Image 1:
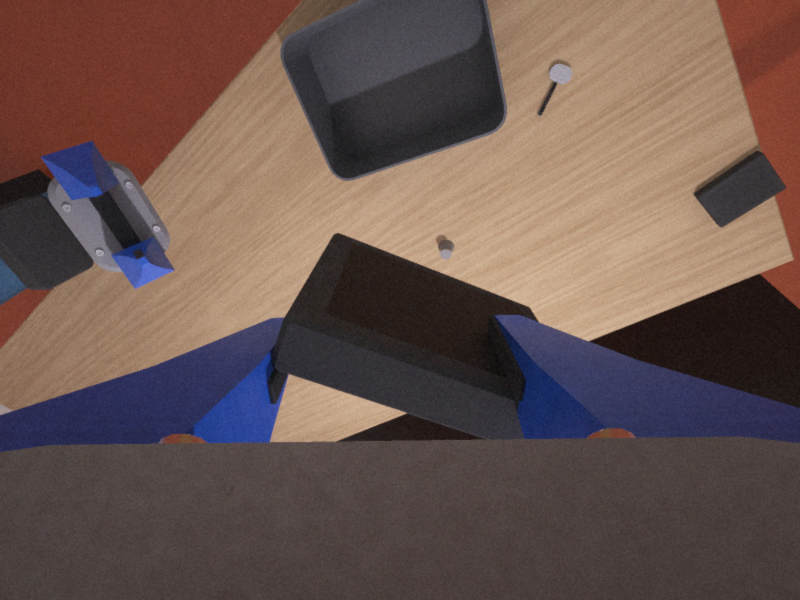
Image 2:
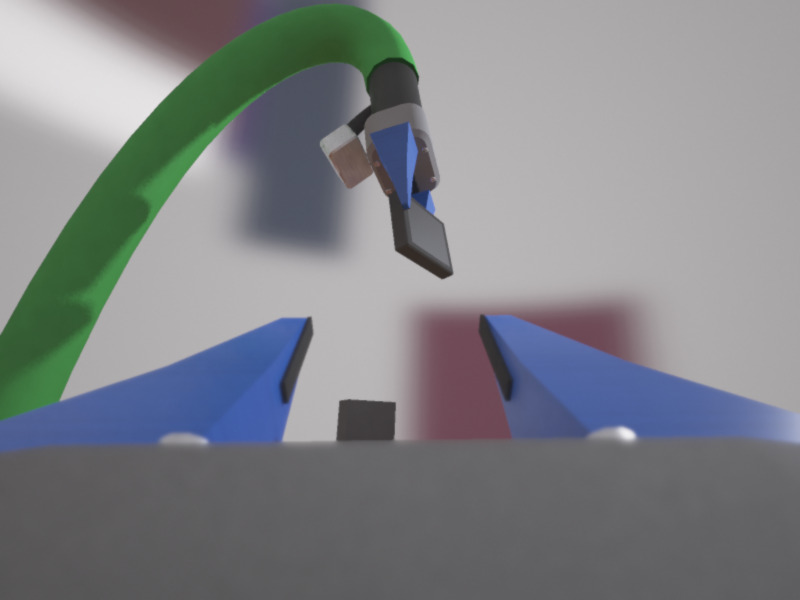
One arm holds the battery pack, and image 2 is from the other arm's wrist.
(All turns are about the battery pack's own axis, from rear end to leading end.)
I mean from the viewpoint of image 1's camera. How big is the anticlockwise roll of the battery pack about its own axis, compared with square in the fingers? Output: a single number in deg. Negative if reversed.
-22
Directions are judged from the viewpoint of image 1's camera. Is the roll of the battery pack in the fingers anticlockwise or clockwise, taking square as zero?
Clockwise
